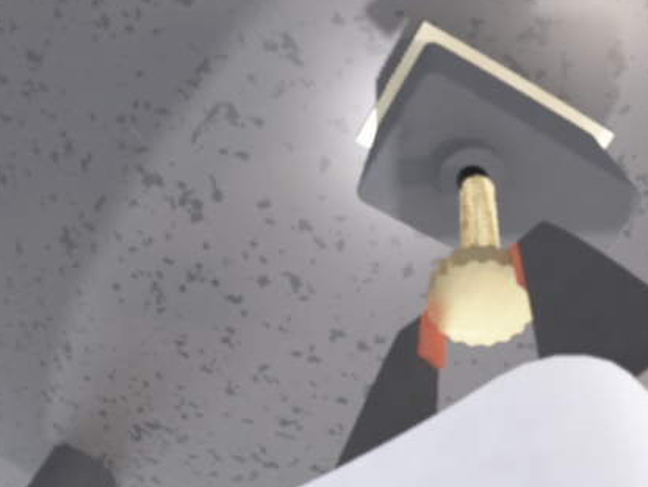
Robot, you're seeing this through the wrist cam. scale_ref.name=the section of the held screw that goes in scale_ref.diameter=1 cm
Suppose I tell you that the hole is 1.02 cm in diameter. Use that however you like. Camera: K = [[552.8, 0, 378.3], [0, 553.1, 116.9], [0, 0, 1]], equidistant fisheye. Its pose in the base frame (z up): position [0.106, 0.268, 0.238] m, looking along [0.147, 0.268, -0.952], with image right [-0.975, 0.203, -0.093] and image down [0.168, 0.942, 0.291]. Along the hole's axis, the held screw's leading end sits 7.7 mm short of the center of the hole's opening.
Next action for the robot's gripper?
Swing the held screw's back end 3 deg right and 2 deg towards the camera, pivoting on its tip. Shift the held screw 1.0 mm left. Then slide it straight in.

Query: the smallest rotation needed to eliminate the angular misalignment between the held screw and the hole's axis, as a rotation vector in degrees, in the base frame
[2, -3, 0]

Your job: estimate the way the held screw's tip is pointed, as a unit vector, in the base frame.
[-0.06, -0.04, -1.00]

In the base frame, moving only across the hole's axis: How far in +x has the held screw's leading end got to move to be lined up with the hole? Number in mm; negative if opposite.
1.0

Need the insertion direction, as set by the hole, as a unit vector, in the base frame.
[0.00, 0.00, -1.00]

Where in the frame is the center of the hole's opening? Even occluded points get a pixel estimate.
x=472, y=179

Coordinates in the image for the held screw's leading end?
x=477, y=189

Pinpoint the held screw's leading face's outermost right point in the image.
x=492, y=187

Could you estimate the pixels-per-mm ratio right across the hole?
3.2

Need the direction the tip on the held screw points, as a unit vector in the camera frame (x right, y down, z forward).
[0.14, -0.33, 0.93]

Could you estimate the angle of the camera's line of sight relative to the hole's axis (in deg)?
24 deg

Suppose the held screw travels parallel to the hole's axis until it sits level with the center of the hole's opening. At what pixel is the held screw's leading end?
x=475, y=179

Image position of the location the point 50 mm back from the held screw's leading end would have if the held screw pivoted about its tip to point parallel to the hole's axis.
x=492, y=282
